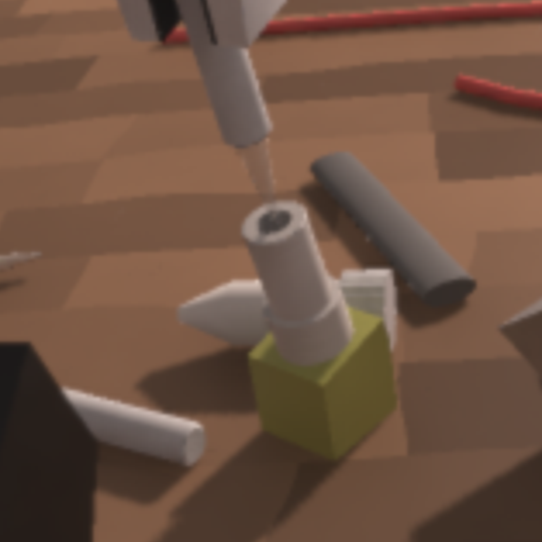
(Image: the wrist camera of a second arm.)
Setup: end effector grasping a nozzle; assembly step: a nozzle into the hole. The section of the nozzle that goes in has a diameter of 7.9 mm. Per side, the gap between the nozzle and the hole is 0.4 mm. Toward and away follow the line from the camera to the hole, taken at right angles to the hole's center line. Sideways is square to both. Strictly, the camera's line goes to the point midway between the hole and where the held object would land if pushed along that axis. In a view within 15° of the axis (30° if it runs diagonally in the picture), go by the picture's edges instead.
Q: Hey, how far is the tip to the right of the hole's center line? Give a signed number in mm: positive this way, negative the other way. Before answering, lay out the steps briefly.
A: Tip at (276, 220), hole at (273, 221)
Gap along the axis ≈ 0.2 mm
Pushed straight in, it lands at (276, 220)
Its miss has a component of 3.5 px to the right
Scale that way ≈ 4.33 px/mm
Offset = 3.5 / 4.33 = 0.8 mm
=> 0.8
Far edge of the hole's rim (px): (269, 211)
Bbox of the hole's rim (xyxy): [255, 209, 291, 233]
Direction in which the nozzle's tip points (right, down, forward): [0.16, 0.77, 0.61]
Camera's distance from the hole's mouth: 29.8 cm
